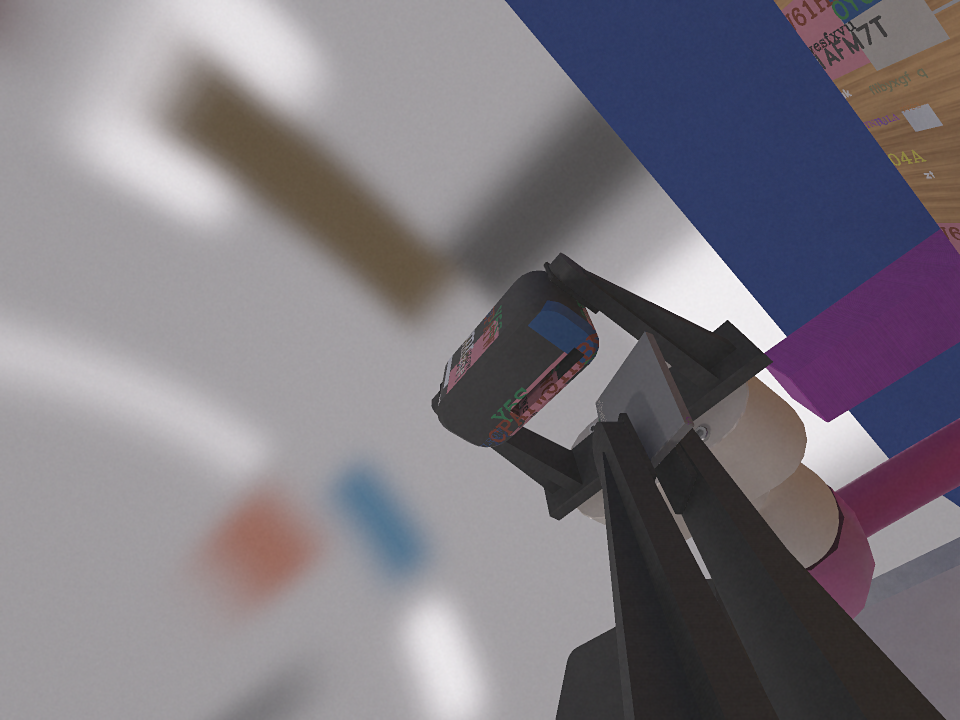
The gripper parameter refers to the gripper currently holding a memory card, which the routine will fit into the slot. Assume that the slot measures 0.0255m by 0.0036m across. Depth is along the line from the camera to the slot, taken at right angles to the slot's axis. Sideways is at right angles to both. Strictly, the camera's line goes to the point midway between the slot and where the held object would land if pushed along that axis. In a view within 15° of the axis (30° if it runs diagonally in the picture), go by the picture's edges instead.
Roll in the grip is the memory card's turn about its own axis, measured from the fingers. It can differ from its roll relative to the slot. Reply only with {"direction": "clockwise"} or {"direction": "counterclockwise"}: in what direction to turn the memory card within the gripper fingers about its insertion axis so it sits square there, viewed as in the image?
{"direction": "counterclockwise"}
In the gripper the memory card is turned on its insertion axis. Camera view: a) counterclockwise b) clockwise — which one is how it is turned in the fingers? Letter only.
b
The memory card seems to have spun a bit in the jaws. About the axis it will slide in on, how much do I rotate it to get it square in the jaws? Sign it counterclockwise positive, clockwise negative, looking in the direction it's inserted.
19.0°
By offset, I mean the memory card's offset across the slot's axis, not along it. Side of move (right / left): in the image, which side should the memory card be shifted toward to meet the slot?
Left
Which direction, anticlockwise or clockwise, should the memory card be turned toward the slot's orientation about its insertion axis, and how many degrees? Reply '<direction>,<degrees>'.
clockwise,17.0
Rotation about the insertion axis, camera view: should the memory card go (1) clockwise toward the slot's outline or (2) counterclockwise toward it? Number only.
1
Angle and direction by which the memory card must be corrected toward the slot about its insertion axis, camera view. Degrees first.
17.0° clockwise
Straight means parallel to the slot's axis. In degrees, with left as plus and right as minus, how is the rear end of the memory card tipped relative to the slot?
+5.0°
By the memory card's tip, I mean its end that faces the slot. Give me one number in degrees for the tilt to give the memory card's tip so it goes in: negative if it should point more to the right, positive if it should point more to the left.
+5.0°
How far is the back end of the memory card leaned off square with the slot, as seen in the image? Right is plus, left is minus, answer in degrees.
-5.0°
